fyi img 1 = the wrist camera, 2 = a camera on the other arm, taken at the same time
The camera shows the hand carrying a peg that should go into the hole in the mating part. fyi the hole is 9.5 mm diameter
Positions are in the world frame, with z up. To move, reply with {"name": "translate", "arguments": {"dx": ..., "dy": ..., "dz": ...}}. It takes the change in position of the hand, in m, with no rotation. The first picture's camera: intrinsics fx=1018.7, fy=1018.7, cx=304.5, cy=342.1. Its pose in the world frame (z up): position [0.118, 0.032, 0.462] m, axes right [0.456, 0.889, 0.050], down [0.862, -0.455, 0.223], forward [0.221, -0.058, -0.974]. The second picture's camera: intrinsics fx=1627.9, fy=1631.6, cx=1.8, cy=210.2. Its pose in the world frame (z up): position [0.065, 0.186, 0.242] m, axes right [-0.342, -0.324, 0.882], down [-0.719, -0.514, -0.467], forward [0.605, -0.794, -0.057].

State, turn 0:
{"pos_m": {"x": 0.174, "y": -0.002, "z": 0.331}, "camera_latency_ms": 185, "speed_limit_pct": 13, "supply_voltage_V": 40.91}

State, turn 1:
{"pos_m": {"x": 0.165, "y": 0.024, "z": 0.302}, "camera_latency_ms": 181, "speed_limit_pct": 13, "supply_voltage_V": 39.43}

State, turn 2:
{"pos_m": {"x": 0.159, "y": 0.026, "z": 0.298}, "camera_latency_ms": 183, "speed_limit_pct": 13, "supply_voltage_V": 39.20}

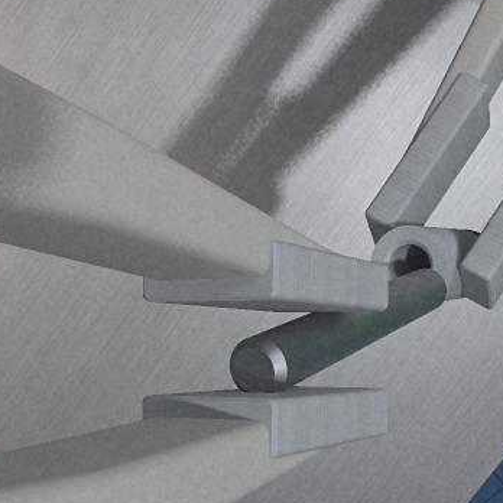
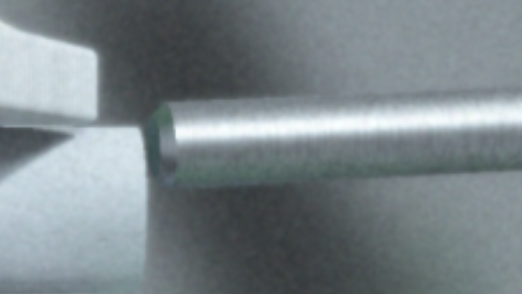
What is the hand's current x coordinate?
0.159

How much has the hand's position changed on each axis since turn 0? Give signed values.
{"x": -0.015, "y": 0.028, "z": -0.033}
